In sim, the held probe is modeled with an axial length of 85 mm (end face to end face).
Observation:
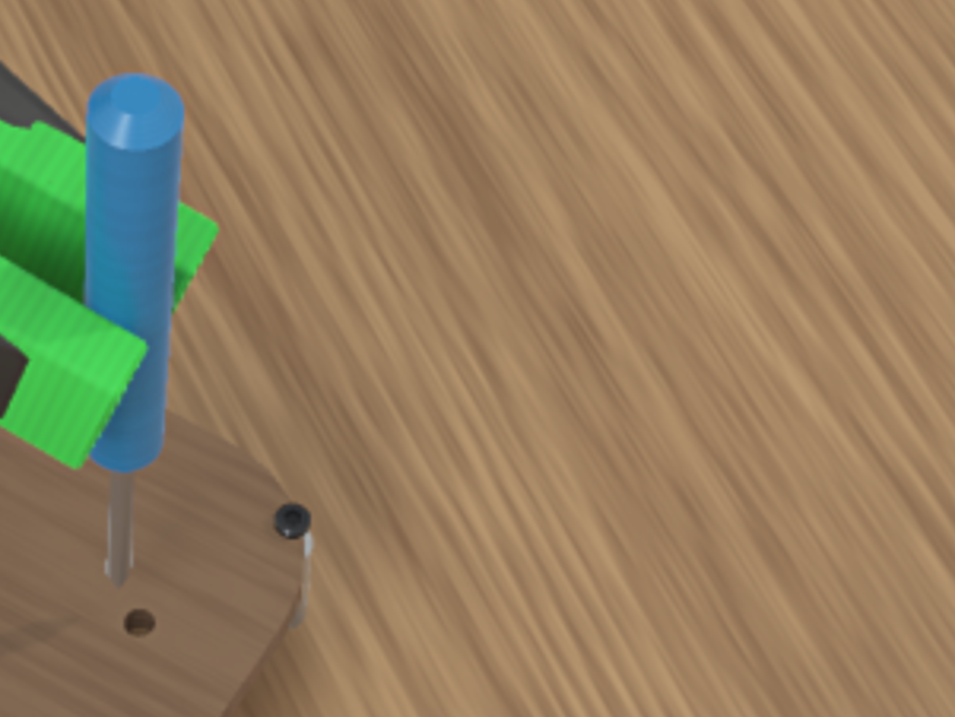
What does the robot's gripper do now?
Tilt the held probe's upper end 2 deg left, pivoting on its tip. Move the held probe 2 mm right and 2 mm closer to the camera. Then slide it straight in.

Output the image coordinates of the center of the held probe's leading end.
[118, 588]

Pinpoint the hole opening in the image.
[139, 622]

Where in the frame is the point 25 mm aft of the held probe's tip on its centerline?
[122, 472]

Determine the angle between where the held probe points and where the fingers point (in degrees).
76

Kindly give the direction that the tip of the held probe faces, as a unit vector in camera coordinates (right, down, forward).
[-0.07, 0.48, 0.87]

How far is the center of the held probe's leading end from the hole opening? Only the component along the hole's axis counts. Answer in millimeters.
4 mm

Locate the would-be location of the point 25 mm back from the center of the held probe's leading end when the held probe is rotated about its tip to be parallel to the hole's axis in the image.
[113, 468]
